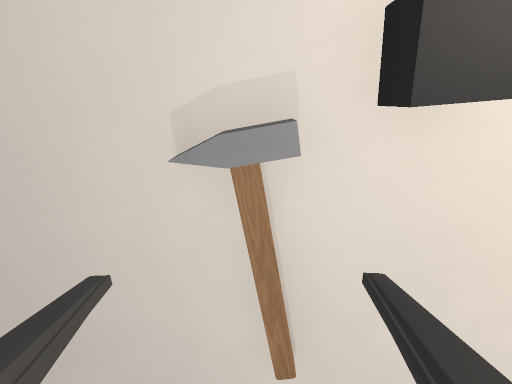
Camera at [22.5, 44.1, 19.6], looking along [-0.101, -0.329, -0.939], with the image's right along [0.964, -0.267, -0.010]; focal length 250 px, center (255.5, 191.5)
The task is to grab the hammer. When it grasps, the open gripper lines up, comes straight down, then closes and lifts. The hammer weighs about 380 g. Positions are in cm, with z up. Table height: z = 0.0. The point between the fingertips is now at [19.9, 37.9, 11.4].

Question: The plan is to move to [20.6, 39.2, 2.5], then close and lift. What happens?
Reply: The fingers miss it, and close on air.
